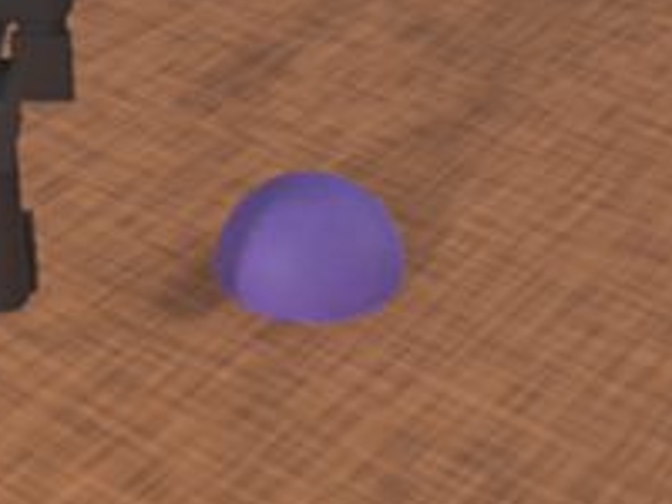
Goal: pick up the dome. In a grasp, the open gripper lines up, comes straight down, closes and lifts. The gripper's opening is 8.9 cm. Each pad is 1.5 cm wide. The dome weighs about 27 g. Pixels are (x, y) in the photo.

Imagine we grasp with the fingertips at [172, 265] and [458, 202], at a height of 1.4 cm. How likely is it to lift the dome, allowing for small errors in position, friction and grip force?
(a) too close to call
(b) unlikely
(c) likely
a
